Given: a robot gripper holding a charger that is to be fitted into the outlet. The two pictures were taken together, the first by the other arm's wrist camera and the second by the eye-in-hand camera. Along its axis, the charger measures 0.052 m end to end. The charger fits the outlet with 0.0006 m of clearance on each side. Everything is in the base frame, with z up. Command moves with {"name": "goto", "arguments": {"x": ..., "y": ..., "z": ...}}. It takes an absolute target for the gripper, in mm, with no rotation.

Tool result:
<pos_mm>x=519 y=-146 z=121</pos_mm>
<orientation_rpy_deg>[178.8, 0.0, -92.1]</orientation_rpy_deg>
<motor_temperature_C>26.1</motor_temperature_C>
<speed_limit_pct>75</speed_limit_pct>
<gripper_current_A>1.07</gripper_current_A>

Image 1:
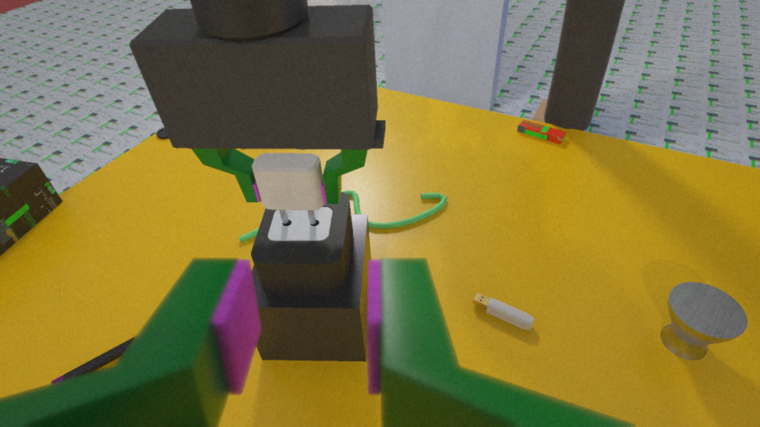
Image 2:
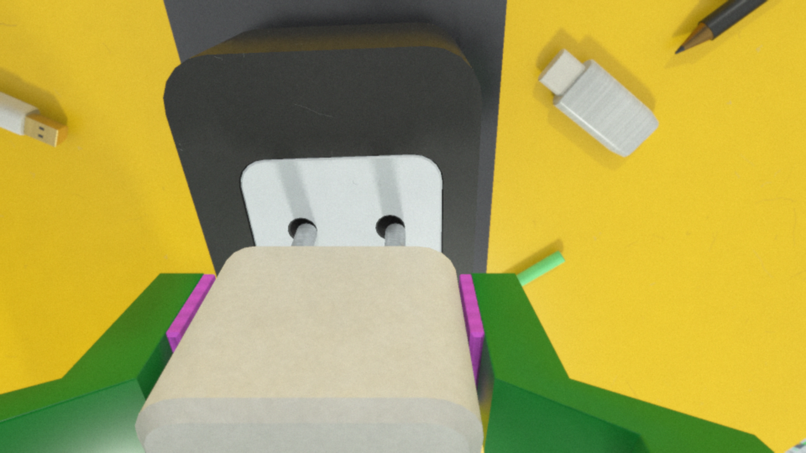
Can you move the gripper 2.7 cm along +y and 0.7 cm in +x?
{"name": "goto", "arguments": {"x": 526, "y": -119, "z": 121}}
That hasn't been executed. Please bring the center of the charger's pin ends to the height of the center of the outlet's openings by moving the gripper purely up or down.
{"name": "goto", "arguments": {"x": 519, "y": -146, "z": 121}}
